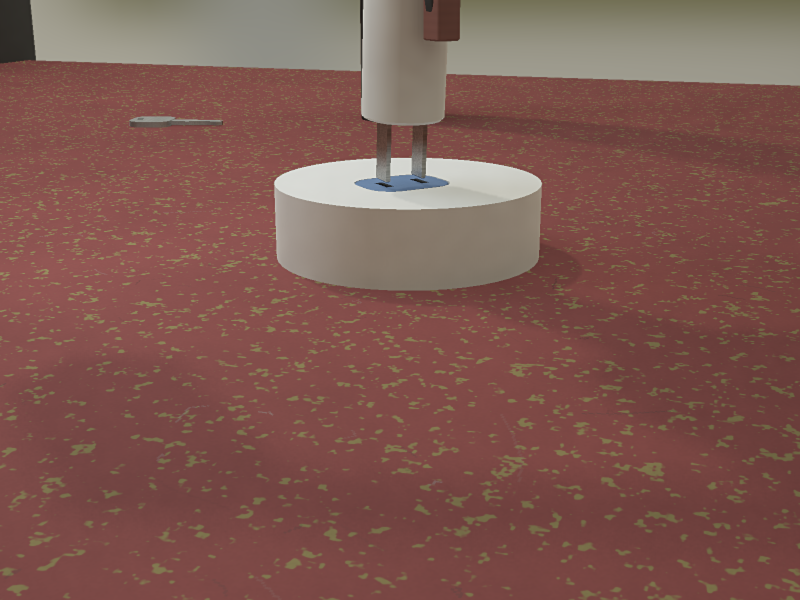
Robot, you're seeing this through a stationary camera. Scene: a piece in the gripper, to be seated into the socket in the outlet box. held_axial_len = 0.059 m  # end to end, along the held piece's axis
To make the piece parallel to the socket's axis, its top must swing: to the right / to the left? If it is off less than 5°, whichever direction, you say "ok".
ok
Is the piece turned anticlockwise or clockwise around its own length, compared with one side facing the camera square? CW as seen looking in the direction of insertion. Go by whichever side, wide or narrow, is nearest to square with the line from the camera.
anticlockwise
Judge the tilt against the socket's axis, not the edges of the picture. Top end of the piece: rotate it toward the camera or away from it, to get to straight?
Away
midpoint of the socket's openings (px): [402, 182]
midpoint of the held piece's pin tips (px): [400, 178]
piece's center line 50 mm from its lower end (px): [405, 13]
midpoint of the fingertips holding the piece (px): [409, 36]
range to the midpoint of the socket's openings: 34.1 cm
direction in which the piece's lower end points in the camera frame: [-0.03, 0.94, 0.35]
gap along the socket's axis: 2 mm
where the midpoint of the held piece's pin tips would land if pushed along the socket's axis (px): [400, 184]
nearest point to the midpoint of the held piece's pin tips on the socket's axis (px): [402, 176]
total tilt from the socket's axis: 3.6°
